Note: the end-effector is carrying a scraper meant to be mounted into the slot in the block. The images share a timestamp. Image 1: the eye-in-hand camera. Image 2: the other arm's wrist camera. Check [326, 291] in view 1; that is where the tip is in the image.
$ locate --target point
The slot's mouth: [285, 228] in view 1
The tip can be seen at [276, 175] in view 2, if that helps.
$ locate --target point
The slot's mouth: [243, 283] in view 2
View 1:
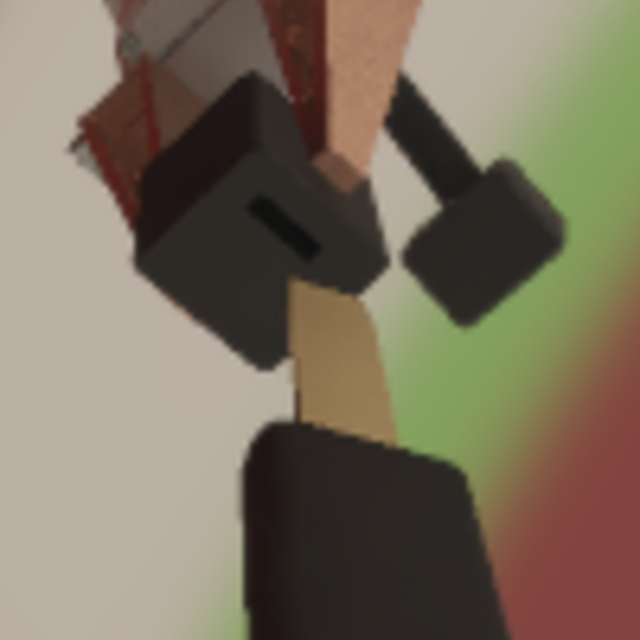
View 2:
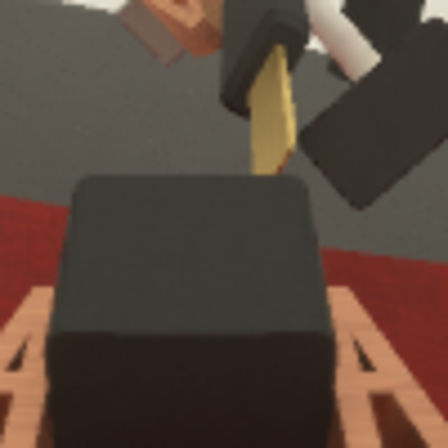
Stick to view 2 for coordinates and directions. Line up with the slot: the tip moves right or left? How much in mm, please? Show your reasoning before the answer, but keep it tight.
Tip at [276, 175], slot at [243, 283]
Gap along the axis ≈ 27.8 mm
Pushed straight in, it lands at [292, 287]
Its miss has a component of 48.1 px right
Scale that way ≈ 7.95 px/mm
Offset = 48.1 / 7.95 = 6.1 mm
Answer: left, 6.1 mm

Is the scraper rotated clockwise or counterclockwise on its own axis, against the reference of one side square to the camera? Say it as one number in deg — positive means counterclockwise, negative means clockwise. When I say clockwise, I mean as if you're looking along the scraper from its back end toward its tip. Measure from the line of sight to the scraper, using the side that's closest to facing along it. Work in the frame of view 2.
33

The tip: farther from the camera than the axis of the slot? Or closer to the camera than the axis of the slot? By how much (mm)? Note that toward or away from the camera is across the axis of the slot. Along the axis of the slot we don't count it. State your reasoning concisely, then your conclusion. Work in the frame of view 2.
View 2: tip at [276, 175], slot at [243, 283]
View 1: tip at [326, 291], slot at [285, 228]
Let g be the gap along the axis, d the offset away from view 2's camera, and s the offset to the right in view 2
s ≈ 6.1 mm
In view 2 it looks 15.8 mm out along the axis: 0.6 g - 0.8 d + 0.03 s = 15.8
In view 1 it looks 4.4 mm across the axis (right is positive): -0.53 d + 0.85 s = 4.4
Solving: g = 28.0 mm, d = 1.5 mm
Answer: farther, 1.5 mm

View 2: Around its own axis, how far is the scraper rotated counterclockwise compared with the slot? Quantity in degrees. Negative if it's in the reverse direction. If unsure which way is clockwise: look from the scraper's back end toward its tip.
26

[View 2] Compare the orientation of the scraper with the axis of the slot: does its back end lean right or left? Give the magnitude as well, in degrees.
right, 1 degree

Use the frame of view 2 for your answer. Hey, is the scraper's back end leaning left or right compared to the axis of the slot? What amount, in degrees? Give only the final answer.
right, 1 degree

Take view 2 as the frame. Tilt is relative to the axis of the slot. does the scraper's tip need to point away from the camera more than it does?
yes

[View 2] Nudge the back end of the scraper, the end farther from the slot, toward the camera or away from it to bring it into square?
Toward the camera

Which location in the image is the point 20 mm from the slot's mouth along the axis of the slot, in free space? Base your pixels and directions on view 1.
[292, 295]

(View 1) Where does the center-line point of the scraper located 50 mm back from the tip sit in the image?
[361, 516]

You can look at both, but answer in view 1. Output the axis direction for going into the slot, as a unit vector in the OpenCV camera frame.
[-0.12, -0.51, 0.85]

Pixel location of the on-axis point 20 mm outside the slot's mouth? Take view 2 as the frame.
[237, 199]

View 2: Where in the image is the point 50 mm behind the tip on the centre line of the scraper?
[264, 53]

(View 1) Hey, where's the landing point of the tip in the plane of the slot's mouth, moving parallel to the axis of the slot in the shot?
[312, 197]

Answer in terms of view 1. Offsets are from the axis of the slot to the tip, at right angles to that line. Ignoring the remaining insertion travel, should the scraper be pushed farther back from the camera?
Yes.

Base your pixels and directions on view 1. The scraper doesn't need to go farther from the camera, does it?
Yes, it does.
